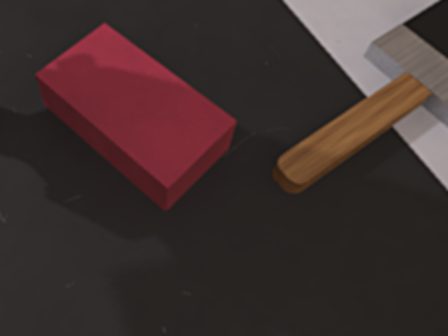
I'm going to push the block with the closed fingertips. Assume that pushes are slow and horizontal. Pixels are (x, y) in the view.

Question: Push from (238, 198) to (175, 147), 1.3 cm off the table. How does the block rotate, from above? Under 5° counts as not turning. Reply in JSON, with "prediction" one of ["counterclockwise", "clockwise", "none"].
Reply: {"prediction": "none"}
